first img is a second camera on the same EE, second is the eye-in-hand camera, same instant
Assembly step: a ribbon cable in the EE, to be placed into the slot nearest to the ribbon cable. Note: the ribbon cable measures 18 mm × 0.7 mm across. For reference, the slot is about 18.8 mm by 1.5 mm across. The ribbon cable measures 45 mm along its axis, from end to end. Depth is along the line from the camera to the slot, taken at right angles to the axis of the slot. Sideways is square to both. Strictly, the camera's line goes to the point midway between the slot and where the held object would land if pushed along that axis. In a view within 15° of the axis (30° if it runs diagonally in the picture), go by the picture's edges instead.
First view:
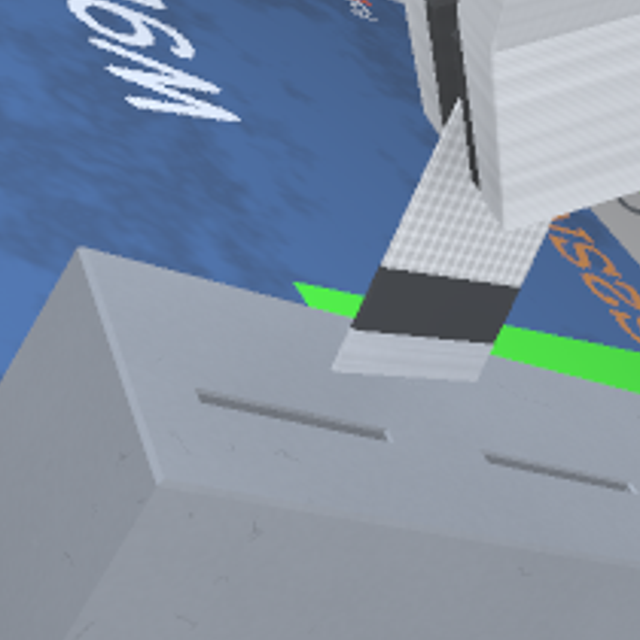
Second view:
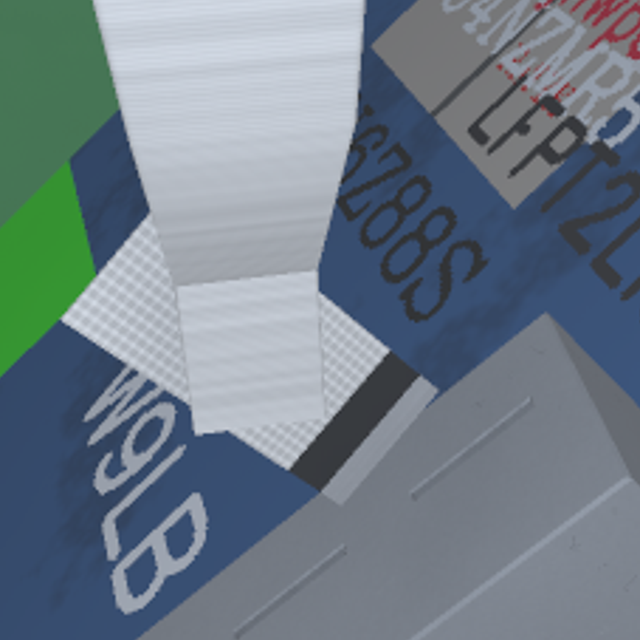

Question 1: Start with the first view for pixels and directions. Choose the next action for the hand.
Swing the ribbon cable's rear end 7 deg right and 8 deg toward the camera, pivoting on its tip. Twist it 17 deg clockwise, as seen from its rear end. Shift the ribbon cable 6.1 mm left and 3.0 mm toward the camera. Then push it straight in.
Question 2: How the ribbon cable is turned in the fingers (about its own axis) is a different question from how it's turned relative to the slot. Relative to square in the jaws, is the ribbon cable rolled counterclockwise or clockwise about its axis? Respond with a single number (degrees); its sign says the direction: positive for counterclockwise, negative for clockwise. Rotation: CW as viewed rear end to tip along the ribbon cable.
17
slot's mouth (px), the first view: (298, 416)
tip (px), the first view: (407, 375)
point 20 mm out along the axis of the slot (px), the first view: (411, 235)
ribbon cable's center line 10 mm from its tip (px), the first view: (453, 276)
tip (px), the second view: (388, 446)
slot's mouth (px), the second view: (470, 450)
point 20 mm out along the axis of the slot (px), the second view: (363, 355)
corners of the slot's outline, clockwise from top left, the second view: (410, 492), (529, 399), (532, 406), (412, 500)
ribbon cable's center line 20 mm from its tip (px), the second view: (282, 368)
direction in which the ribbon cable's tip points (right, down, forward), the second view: [0.54, 0.45, 0.71]
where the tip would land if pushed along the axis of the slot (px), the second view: (426, 478)
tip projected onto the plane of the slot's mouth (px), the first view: (367, 437)
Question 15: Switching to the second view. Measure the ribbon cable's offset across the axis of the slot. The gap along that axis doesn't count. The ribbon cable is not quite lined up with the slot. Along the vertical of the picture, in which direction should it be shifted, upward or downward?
Upward
